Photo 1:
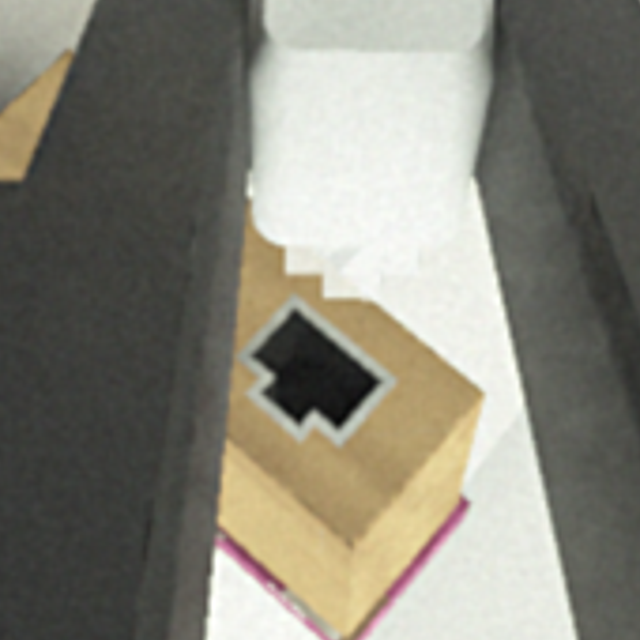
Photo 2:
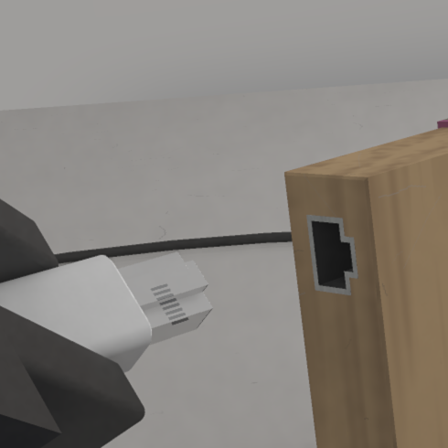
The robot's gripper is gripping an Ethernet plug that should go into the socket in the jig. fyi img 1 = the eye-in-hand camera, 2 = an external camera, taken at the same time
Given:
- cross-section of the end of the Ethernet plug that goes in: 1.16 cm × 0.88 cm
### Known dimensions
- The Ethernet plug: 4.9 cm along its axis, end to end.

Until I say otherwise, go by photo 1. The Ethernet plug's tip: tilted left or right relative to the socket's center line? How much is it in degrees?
Left, 1 degree

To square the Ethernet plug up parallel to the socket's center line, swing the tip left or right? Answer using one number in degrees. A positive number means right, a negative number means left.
1

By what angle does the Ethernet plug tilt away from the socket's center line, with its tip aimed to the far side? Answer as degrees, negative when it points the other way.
1

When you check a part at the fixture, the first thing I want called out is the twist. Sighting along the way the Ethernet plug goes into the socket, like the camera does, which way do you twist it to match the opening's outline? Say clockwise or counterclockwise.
clockwise

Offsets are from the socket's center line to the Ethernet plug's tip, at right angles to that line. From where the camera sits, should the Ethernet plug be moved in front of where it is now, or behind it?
in front

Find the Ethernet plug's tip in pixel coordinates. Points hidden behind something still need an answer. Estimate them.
(352, 239)

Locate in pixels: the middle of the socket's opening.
(316, 368)

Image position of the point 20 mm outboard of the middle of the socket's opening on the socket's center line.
(317, 301)

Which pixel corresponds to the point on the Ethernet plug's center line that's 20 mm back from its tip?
(360, 149)

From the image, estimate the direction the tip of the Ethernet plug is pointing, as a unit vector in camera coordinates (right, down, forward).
[-0.01, 0.50, 0.87]

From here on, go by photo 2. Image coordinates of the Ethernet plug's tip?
(188, 290)

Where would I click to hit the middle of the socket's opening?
(328, 254)

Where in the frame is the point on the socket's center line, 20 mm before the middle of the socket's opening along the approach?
(245, 282)

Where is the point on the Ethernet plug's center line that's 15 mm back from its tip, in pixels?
(116, 312)

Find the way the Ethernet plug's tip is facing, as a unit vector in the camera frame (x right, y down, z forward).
[0.74, -0.20, 0.64]

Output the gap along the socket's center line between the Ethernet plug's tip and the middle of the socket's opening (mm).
29.6 mm

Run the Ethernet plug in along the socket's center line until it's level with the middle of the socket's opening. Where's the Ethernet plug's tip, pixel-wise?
(313, 248)

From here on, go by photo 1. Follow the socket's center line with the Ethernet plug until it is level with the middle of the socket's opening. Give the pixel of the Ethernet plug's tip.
(346, 347)

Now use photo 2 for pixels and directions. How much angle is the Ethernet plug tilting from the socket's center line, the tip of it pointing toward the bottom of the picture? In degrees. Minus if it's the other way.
1
